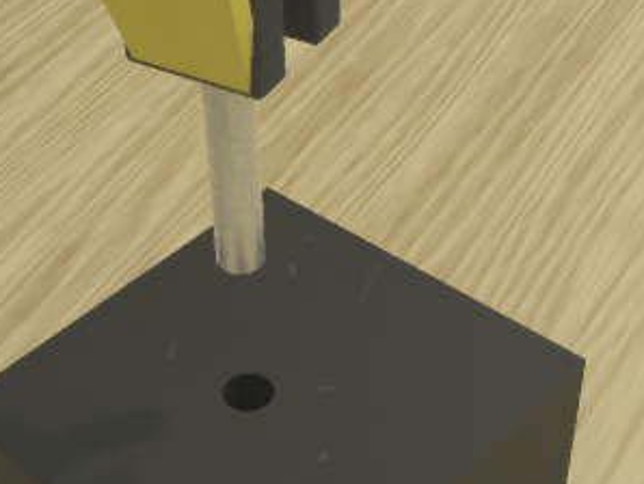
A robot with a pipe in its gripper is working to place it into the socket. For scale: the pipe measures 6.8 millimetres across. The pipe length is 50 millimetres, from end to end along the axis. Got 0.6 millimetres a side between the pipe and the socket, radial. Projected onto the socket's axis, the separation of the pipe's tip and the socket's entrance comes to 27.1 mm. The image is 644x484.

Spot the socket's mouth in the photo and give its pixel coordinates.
[248, 392]

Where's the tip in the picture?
[240, 258]

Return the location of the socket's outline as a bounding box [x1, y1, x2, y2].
[222, 373, 274, 411]

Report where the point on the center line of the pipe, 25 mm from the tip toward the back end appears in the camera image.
[229, 106]

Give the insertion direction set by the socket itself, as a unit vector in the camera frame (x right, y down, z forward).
[0.04, 0.71, 0.71]

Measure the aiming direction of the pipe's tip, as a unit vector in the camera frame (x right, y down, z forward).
[0.04, 0.71, 0.71]

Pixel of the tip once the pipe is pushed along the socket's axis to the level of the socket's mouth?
[252, 393]

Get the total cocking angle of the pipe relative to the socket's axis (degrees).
0 deg

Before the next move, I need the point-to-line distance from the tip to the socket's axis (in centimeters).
0.1 cm
